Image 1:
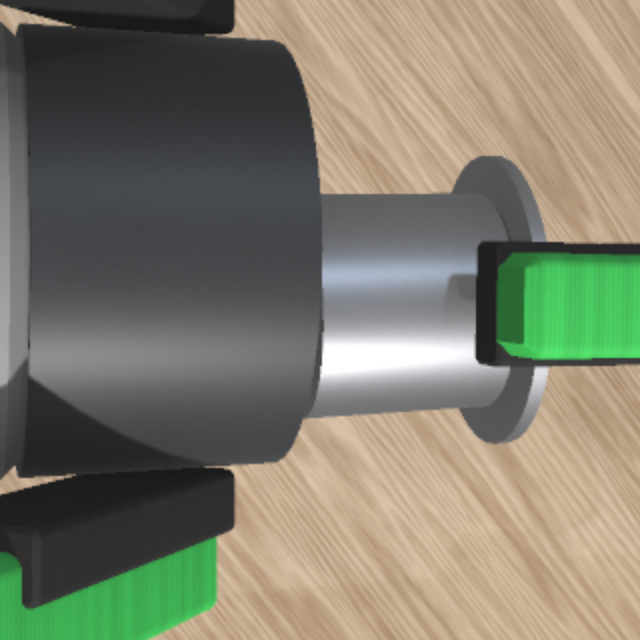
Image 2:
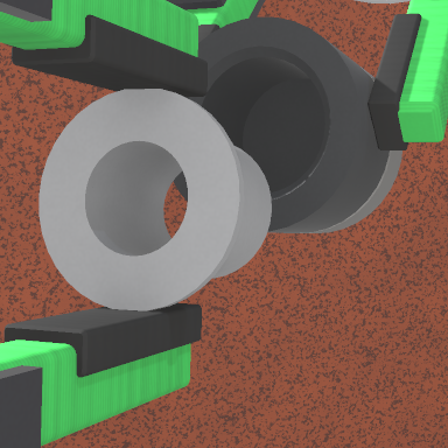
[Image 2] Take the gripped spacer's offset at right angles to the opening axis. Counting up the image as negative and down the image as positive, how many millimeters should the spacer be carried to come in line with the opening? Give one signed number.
-20.8 mm

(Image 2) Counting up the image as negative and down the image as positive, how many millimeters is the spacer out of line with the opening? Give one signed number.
+20.8 mm

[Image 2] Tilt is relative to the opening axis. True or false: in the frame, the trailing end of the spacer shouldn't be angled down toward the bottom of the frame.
False

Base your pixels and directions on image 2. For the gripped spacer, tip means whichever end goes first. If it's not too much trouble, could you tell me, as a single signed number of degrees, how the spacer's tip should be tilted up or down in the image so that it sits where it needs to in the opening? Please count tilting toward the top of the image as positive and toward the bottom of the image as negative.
+2.2°

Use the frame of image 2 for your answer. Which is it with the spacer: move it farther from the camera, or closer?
Move it closer to the camera, 3.4 mm.

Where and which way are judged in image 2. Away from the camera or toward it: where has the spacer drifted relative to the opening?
Away from it
